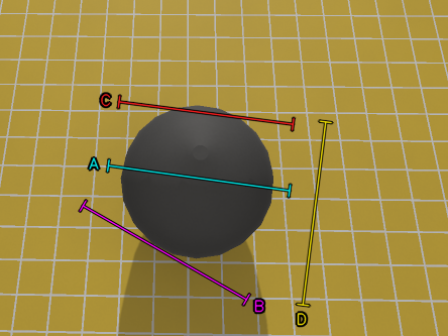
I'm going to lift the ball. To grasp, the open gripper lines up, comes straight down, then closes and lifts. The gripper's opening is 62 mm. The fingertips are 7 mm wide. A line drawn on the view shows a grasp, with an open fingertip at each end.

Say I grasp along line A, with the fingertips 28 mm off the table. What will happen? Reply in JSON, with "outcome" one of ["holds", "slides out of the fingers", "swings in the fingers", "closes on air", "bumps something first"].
{"outcome": "holds"}
